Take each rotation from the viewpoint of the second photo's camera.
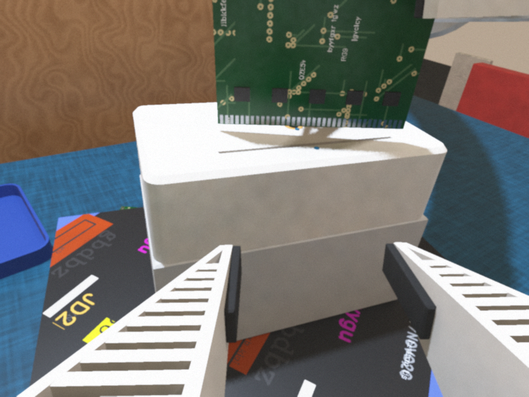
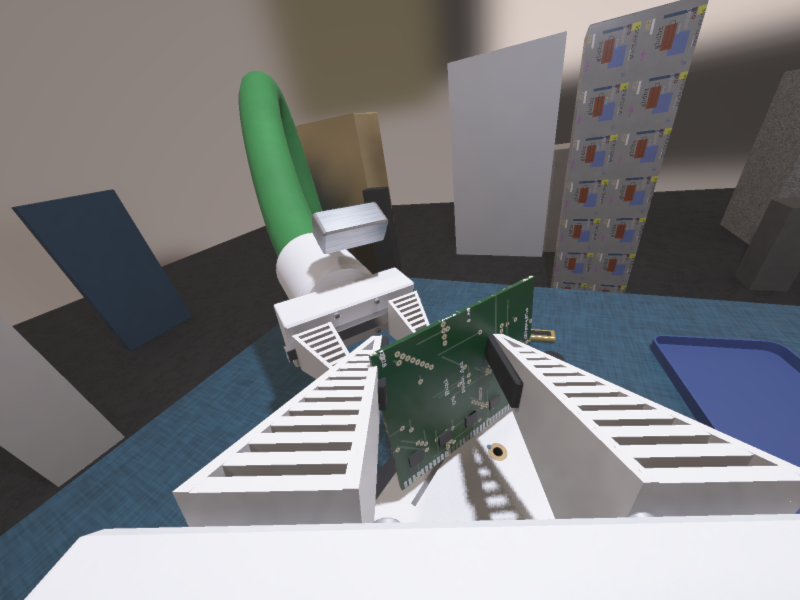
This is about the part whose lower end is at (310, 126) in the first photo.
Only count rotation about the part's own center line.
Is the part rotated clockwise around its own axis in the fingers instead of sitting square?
no
